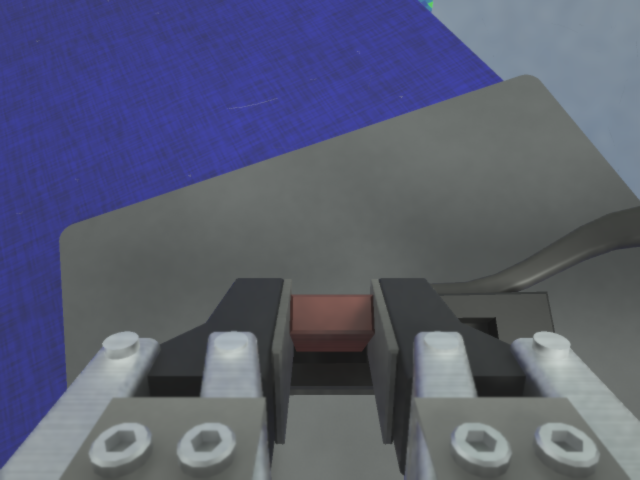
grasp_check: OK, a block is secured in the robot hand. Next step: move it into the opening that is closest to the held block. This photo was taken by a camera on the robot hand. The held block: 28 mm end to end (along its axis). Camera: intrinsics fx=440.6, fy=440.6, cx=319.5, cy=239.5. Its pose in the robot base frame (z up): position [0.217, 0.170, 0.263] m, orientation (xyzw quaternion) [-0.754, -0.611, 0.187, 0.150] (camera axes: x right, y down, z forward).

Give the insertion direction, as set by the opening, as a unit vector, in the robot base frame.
[-0.10, 0.00, -0.99]
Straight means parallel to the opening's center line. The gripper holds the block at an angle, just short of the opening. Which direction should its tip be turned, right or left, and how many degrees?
Right, 4.7 degrees
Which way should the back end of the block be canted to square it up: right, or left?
It should be canted left.
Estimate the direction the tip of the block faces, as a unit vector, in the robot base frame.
[-0.13, -0.08, -0.99]
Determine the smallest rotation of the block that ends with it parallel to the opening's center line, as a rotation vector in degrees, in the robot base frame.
[5, -1, 0]
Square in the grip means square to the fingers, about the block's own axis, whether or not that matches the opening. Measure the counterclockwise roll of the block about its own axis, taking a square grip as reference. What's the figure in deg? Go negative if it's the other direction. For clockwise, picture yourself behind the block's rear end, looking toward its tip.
0.0
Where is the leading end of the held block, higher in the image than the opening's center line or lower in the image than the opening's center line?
Higher
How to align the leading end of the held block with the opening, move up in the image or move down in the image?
Down
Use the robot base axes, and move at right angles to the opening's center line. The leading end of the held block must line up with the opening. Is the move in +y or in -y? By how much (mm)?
-y, 0.6 mm
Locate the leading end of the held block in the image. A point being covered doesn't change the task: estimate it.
(328, 336)
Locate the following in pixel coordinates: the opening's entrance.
(327, 341)
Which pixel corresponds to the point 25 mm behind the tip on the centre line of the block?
(331, 316)
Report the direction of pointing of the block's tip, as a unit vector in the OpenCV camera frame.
[0.00, 0.36, 0.93]
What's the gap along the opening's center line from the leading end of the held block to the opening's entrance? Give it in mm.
Hard to tell from nearly end-on: probably 0 to 10 mm. A look from the side would help.
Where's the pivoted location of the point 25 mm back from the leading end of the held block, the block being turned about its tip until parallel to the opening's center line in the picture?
(320, 315)
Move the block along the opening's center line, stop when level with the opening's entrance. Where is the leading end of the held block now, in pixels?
(329, 337)
